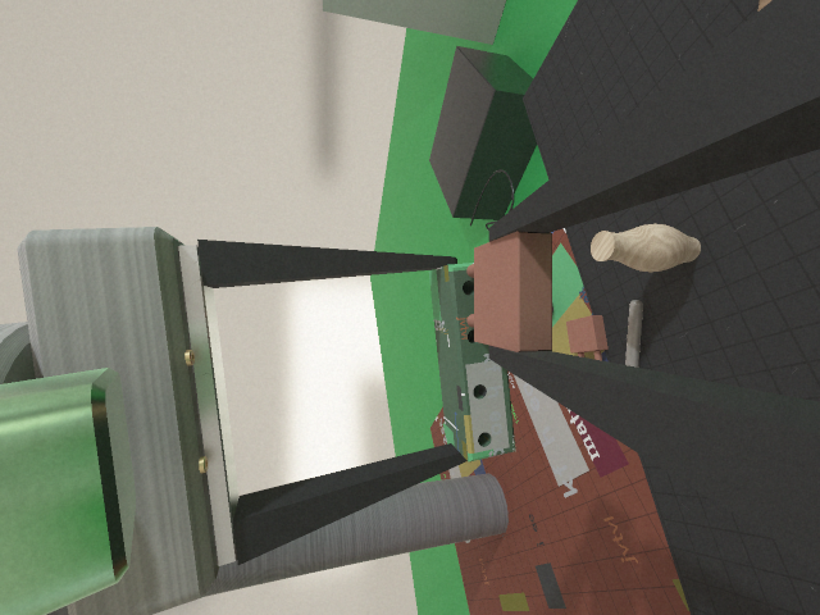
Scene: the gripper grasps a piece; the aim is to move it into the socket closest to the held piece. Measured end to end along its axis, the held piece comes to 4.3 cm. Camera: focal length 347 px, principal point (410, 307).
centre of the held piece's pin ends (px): (472, 295)
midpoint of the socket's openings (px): (471, 312)
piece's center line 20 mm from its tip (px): (496, 294)
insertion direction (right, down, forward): [-0.23, 0.00, 0.97]
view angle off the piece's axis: 23 deg
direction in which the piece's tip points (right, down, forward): [-0.23, -0.01, 0.97]
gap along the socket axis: 1.2 mm
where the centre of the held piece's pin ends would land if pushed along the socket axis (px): (471, 296)
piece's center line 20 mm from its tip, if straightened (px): (497, 294)
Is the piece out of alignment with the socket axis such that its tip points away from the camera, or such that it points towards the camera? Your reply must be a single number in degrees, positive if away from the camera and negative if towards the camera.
0
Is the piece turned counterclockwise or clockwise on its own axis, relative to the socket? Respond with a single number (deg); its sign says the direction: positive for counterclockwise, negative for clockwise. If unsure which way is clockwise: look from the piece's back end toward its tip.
-6
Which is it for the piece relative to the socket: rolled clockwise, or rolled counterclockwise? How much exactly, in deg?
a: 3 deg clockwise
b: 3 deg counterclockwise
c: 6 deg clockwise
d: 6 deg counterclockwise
c
